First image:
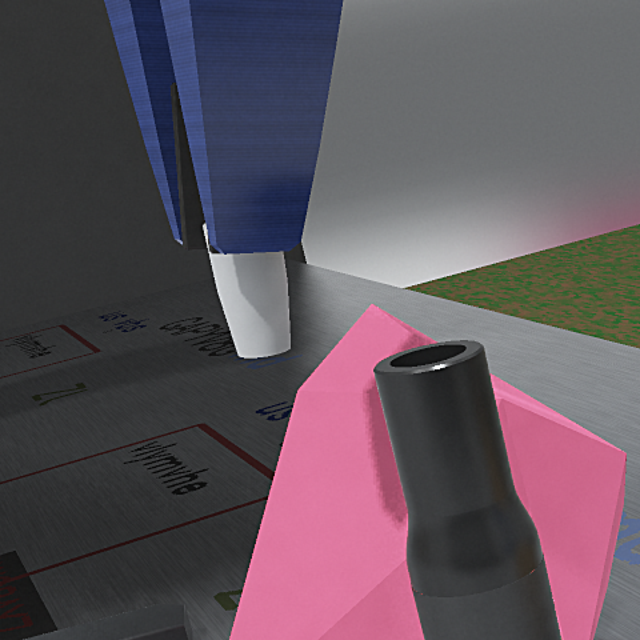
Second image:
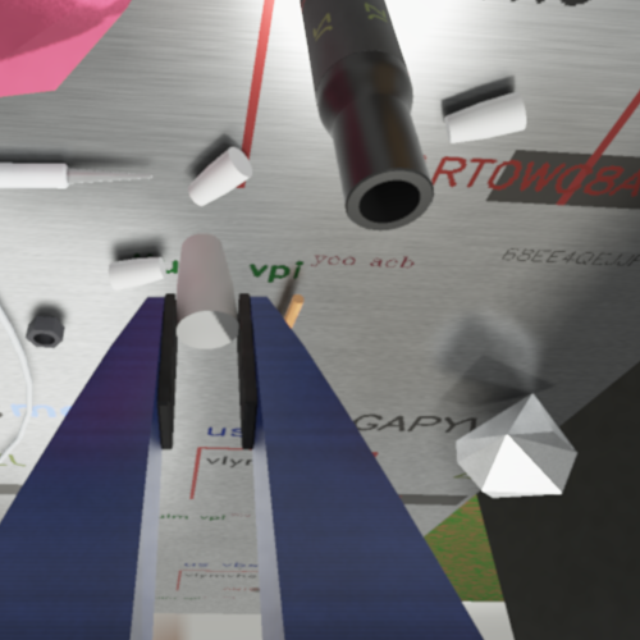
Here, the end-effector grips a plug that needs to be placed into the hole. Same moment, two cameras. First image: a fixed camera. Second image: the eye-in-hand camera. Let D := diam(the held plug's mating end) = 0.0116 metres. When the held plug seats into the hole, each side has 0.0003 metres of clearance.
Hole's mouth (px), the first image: (428, 355)
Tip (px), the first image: (264, 350)
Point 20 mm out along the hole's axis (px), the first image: (398, 228)
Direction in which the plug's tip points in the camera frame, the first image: [0.10, 0.94, 0.33]
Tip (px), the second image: (201, 248)
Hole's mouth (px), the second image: (389, 202)
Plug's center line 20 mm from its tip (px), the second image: (207, 320)
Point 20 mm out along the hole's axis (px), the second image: (408, 281)
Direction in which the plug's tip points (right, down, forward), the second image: [-0.06, -0.77, 0.64]
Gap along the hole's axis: 0.5 mm
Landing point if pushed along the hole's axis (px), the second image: (201, 246)
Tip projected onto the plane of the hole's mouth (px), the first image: (265, 353)

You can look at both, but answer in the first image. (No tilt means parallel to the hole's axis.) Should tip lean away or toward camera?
toward

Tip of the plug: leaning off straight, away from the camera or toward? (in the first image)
Away

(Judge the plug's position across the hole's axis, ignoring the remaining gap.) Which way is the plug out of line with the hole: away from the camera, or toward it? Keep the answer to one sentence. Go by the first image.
It is out of line away from the camera.

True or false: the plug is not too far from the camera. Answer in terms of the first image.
False

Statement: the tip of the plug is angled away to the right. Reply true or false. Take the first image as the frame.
false

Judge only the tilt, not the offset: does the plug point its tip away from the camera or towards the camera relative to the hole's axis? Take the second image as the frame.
Away

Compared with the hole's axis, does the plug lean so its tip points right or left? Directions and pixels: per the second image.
Left
